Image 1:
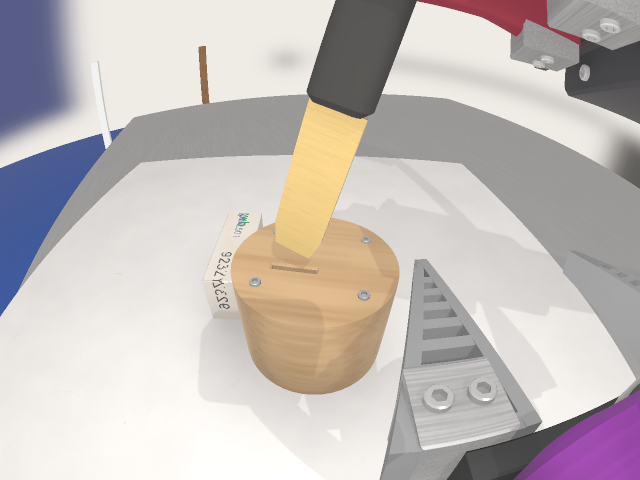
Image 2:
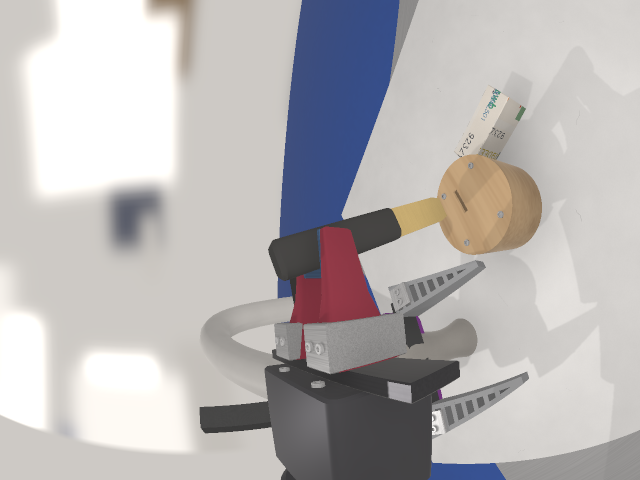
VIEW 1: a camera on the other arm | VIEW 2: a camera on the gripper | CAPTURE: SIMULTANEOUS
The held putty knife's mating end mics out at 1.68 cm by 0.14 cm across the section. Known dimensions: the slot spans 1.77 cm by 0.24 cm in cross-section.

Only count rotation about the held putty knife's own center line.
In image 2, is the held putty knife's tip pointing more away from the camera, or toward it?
away
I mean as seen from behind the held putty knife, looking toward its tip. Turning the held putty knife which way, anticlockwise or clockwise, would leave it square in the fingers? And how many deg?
clockwise, 3 deg
